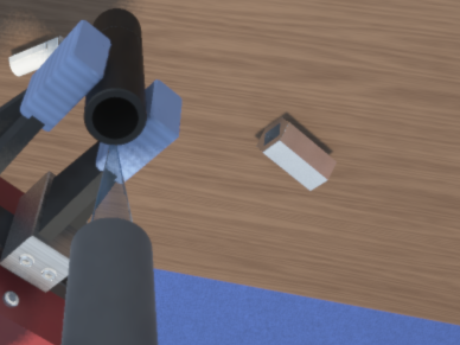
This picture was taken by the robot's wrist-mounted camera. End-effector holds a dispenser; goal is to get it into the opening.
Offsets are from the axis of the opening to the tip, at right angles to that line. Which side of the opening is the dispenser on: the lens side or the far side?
the far side

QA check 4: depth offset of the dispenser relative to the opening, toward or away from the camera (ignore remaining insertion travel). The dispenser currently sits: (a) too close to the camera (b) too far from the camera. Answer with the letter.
b

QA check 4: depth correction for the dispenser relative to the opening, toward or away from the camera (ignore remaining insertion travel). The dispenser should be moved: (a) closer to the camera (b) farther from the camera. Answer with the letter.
a
